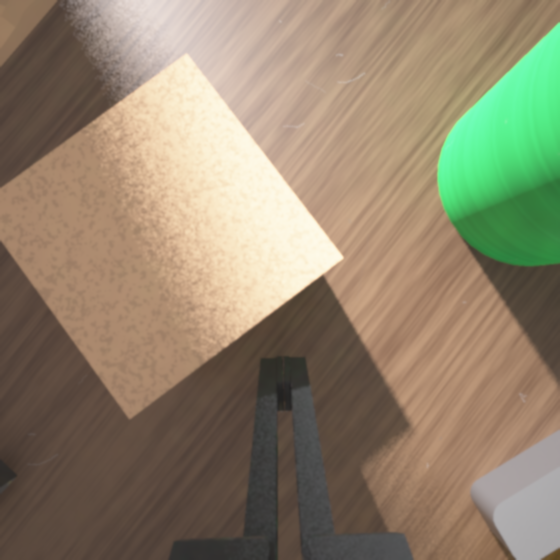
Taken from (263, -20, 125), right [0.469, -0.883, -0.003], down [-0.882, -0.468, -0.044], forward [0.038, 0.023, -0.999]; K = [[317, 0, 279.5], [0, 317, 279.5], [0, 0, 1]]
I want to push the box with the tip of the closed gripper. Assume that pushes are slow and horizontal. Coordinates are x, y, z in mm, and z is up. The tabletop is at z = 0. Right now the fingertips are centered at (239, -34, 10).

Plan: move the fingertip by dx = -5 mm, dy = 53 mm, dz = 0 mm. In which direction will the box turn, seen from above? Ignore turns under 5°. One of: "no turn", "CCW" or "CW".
CW
